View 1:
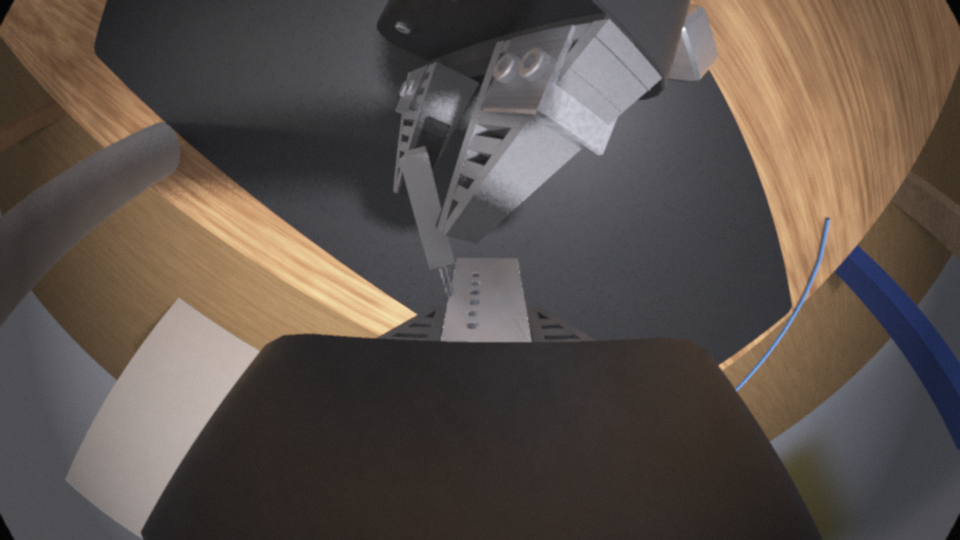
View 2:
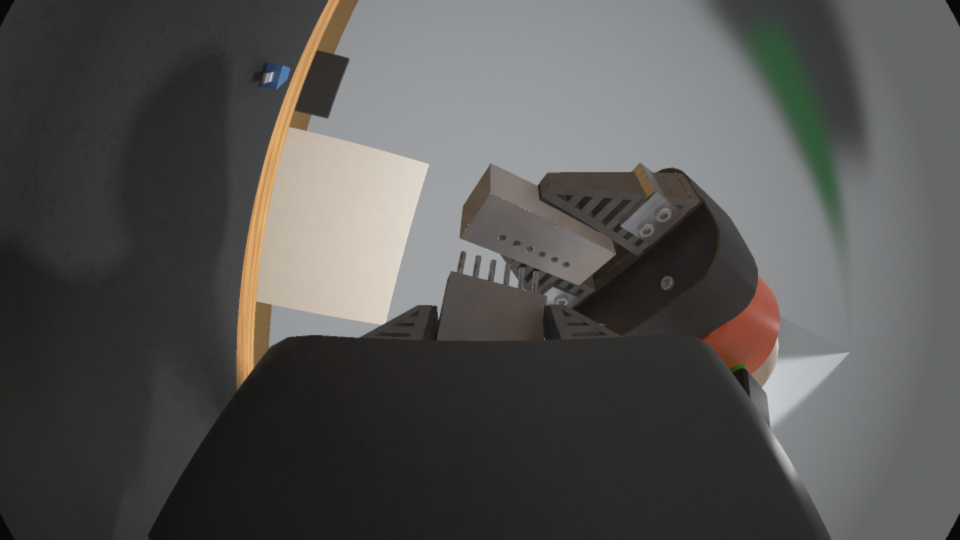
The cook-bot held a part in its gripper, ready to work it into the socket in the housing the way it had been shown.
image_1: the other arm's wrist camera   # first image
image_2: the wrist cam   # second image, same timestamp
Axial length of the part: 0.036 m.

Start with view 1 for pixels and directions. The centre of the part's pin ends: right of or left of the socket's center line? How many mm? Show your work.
Leading end at (446, 274), socket at (474, 296)
Gap along the axis ≈ 2.2 mm
Pushed straight in, it lands at (447, 280)
Its miss has a component of 26.5 px left
Scale that way ≈ 3.59 px/mm
Offset = 26.5 / 3.59 = 7.4 mm
Answer: Left, 7.4 mm
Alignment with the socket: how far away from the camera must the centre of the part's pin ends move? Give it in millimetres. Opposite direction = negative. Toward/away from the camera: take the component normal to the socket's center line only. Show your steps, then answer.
View 1: leading end at (446, 274), socket at (474, 296)
View 2: leading end at (500, 262), socket at (536, 252)
Let g be the gap along the axis, d the offset away from view 1's camera, and s the offset to the right in view 1
s ≈ -7.4 mm
In view 1 it looks 6.6 mm out along the axis: 0.85 g + 0.52 d + 0.03 s = 6.6
In view 2 it looks -11.9 mm across the axis (right is positive): -0.83 d + 0.56 s = -11.9
Solving: g = 2.3 mm, d = 9.3 mm
Answer: -9.3
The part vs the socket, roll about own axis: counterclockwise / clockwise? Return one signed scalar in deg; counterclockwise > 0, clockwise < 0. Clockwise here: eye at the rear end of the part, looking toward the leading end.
11
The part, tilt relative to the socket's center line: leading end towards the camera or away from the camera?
Towards
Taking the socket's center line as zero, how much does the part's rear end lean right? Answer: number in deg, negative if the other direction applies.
-11
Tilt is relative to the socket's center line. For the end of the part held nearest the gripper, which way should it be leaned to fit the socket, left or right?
right
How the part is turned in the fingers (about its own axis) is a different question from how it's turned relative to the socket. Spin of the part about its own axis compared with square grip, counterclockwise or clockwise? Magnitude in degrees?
Clockwise, 17°
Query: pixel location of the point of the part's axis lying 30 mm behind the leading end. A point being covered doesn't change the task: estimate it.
(420, 172)
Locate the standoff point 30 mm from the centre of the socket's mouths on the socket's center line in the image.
(473, 184)
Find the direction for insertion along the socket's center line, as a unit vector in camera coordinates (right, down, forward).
[0.00, 0.89, 0.45]
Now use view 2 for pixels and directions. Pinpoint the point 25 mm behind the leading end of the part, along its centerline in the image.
(491, 334)
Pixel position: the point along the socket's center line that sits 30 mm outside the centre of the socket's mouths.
(543, 333)
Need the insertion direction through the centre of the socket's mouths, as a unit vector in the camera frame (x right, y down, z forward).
[0.03, -0.77, 0.64]
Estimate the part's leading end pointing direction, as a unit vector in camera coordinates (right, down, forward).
[0.14, -0.86, 0.50]
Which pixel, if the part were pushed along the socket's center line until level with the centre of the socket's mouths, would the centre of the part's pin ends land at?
(500, 257)
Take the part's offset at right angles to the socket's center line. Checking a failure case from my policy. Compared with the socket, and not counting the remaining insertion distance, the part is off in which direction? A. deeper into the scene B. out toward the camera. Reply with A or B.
A
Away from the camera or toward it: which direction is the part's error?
Away from the camera.
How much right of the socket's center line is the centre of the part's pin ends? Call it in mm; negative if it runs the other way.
-11.8
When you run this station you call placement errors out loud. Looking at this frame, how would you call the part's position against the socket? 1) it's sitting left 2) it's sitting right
1
